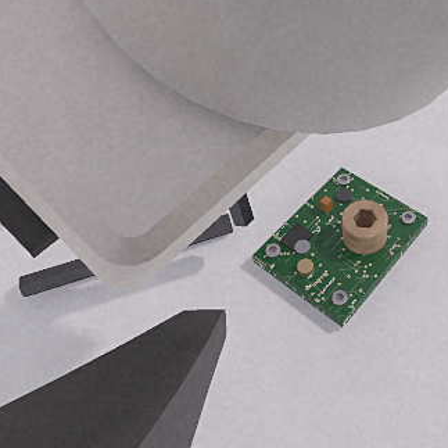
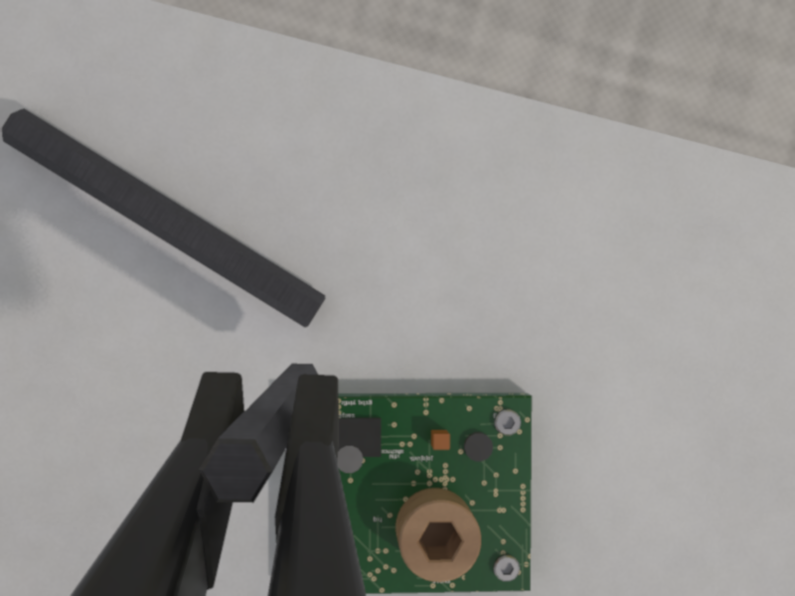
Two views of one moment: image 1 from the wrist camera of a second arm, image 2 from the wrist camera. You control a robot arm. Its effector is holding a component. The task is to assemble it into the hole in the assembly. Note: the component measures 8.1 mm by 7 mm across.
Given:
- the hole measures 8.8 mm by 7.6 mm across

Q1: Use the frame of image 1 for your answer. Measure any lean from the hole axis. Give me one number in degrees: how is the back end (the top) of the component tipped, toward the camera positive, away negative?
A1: +3.3°

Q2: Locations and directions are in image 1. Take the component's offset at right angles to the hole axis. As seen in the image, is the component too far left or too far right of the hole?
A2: Too far left

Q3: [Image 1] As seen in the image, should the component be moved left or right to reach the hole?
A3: Right

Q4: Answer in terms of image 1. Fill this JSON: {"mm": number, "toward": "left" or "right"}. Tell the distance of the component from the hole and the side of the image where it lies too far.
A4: {"mm": 42.0, "toward": "left"}
